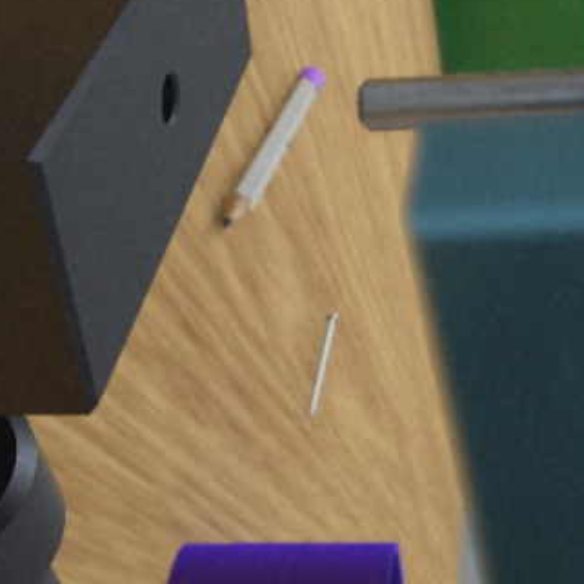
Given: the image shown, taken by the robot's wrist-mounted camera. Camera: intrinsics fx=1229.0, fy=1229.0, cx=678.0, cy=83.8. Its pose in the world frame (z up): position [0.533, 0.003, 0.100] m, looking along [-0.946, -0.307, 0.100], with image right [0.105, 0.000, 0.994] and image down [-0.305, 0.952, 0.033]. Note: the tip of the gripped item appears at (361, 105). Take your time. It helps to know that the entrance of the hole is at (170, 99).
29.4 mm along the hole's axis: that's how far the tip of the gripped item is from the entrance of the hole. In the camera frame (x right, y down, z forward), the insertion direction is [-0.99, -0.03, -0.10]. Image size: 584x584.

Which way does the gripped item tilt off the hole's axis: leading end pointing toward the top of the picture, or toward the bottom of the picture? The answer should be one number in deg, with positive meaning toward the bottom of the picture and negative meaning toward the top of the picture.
5
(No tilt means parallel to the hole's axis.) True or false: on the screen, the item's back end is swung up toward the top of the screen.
True
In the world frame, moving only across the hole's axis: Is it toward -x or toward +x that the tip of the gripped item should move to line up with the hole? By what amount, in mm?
-x, 21 mm
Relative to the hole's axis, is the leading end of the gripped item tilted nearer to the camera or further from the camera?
further
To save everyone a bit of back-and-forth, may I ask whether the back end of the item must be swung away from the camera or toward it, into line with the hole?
Away
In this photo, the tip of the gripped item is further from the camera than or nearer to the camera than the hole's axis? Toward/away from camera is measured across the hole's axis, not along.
nearer
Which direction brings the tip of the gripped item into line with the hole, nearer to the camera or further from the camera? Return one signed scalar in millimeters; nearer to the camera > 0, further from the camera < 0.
-22
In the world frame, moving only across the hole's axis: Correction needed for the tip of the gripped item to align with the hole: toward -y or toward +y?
-y
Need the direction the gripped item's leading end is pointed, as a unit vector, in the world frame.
[-0.09, 0.06, -0.99]
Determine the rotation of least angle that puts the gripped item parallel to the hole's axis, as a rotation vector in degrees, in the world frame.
[-3, -5, 0]
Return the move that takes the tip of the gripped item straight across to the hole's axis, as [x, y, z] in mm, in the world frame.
[-20.8, -6.3, 0.0]
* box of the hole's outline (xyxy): [162, 74, 178, 123]
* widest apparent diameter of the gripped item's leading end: 40 px
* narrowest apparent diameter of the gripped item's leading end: 9 px
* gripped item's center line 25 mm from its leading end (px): (563, 95)
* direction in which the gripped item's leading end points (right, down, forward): [-1.00, 0.05, -0.03]
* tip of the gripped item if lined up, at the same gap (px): (385, 105)
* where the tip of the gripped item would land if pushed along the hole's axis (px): (115, 98)
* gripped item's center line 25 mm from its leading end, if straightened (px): (564, 111)
